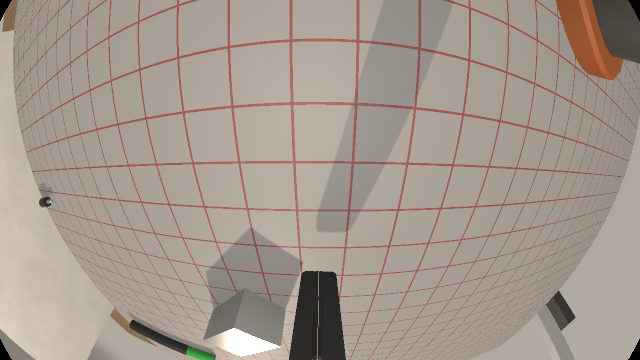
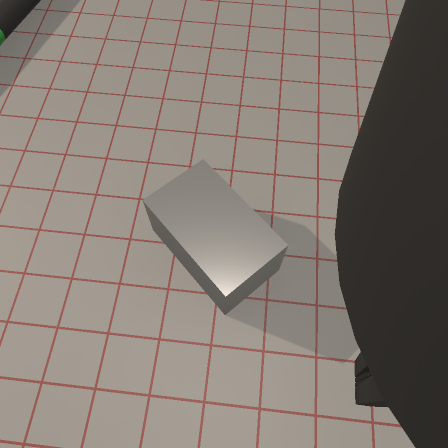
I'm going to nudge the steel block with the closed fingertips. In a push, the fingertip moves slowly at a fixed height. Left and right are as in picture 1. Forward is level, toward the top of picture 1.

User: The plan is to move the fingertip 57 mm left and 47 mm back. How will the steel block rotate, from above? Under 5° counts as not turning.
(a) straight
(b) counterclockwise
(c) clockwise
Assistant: b
